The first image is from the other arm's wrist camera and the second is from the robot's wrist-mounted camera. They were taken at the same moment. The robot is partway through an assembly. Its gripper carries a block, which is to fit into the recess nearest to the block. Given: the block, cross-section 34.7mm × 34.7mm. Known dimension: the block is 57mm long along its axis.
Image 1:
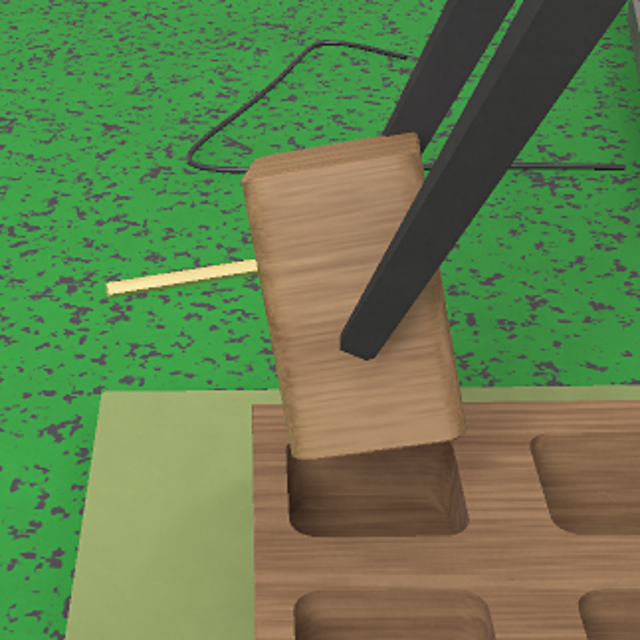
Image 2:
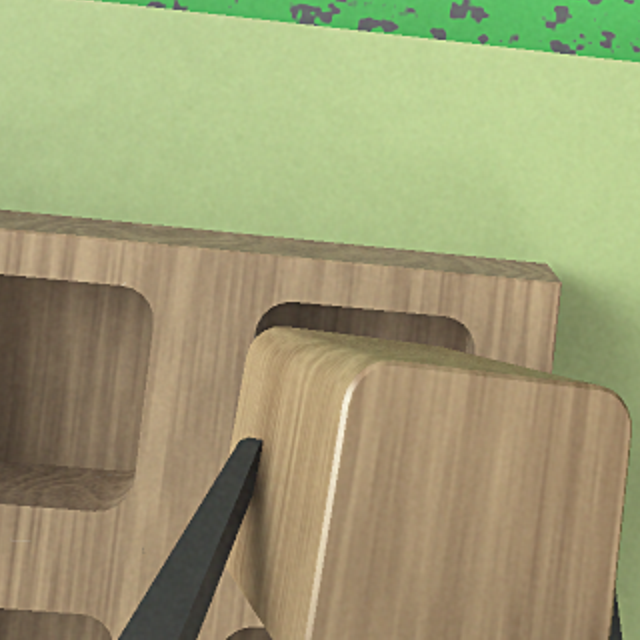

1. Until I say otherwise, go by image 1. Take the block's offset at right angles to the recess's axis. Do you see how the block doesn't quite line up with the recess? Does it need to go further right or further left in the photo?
It needs to go further left.
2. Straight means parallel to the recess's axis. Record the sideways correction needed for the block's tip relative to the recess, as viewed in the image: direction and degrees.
Left, 10.9°
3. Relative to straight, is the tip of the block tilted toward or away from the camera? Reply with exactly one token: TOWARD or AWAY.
TOWARD
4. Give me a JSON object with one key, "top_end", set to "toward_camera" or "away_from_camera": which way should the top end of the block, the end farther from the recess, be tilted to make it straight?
{"top_end": "toward_camera"}
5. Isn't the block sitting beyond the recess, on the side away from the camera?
No
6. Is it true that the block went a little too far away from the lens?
No
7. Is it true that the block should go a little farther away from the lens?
Yes
